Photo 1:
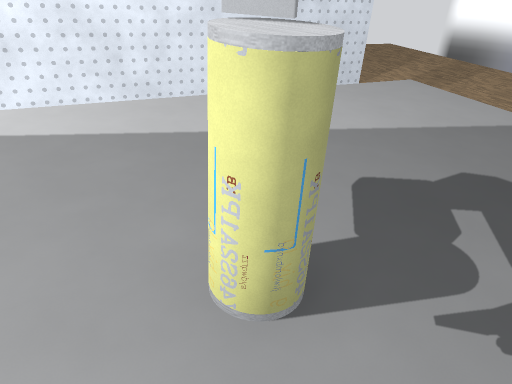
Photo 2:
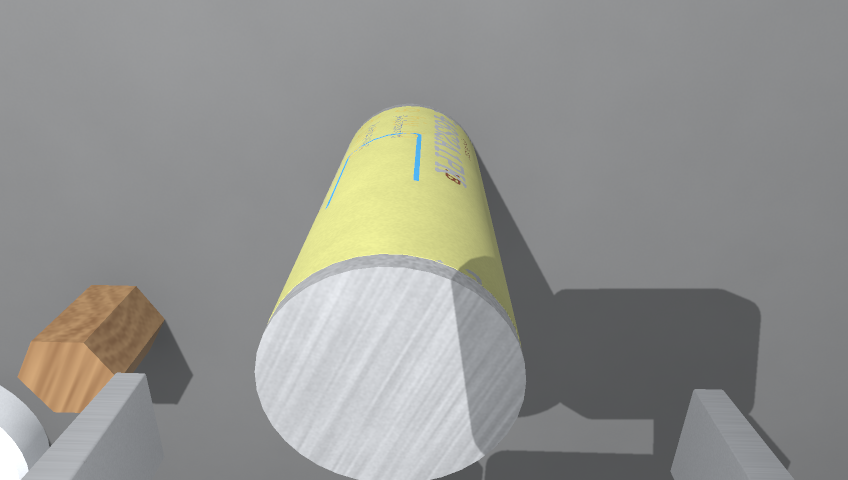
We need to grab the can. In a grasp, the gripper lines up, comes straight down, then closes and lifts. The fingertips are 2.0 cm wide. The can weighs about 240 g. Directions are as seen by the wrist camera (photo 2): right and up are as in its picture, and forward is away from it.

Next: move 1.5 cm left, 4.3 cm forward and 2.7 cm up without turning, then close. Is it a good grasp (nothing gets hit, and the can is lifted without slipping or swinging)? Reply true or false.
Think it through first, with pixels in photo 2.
Open fingertips: (174, 261) and (549, 272)
Their height above the table: 9.1 cm
Way in: clear.
The fingers overlap it by 4.3 cm from their tips.
Width at the pads: 5.6 cm
Once gripped, the pads press on it head-on.
Weight: about 240 g
Center of mass: (404, 239), 0.3 cm horizontally from the middle of where it's gripped
The pads can hold that.
Answer: true

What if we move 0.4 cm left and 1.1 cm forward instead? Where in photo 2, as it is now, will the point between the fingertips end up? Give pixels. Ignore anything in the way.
(398, 408)

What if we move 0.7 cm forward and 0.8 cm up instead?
(418, 374)
